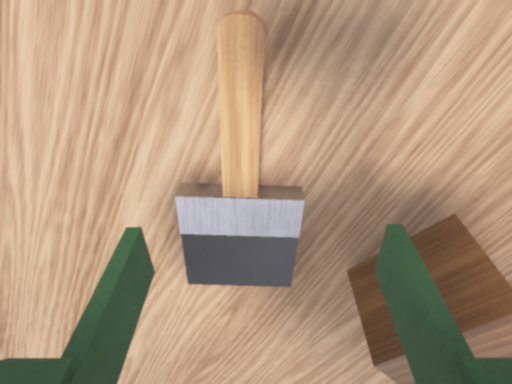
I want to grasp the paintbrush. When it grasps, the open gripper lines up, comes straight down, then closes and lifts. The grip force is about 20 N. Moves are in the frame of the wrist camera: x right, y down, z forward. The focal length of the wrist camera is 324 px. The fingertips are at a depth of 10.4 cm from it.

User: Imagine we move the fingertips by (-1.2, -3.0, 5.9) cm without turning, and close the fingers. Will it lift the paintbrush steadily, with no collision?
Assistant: Yes

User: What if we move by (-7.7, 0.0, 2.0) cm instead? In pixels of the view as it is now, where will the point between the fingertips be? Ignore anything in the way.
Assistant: (63, 238)

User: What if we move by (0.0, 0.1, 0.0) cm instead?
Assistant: (263, 250)
